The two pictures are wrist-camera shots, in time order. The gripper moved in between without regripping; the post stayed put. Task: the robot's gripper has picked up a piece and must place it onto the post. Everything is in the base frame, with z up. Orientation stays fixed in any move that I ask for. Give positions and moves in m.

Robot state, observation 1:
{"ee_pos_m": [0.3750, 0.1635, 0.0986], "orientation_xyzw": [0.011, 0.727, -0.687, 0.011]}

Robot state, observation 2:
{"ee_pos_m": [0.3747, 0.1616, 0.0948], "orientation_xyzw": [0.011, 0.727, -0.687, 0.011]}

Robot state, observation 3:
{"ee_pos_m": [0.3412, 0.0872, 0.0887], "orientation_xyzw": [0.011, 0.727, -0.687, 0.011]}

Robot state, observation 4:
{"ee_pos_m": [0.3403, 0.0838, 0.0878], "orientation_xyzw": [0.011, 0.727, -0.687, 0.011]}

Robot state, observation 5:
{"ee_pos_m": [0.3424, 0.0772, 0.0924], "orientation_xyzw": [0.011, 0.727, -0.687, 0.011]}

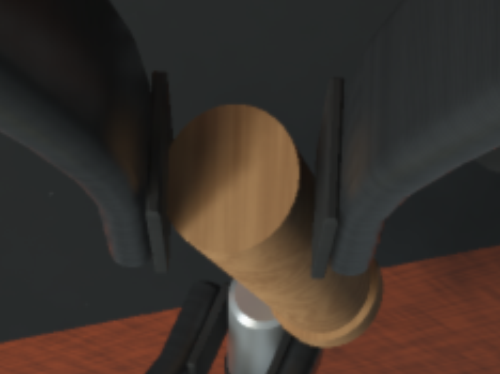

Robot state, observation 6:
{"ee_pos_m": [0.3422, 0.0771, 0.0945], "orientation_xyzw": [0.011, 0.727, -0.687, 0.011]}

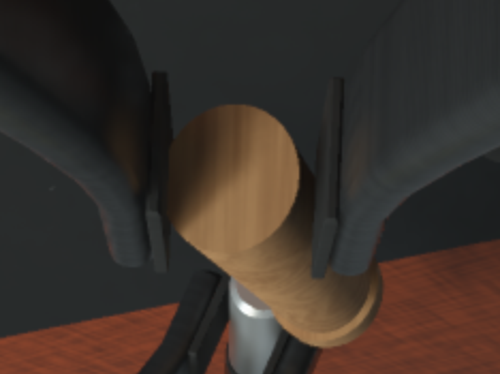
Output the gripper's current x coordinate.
0.3422 m
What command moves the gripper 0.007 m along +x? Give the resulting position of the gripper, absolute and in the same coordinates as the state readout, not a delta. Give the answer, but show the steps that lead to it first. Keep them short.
Now at [0.3422, 0.0771, 0.0945]
Move by [0.0070, 0.0000, 0.0000]
x: 0.3422 + 0.0070 = 0.3492
y: 0.0771 + 0.0000 = 0.0771
z: 0.0945 + 0.0000 = 0.0945
Answer: [0.3492, 0.0771, 0.0945]
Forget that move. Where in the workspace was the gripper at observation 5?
[0.3424, 0.0772, 0.0924]
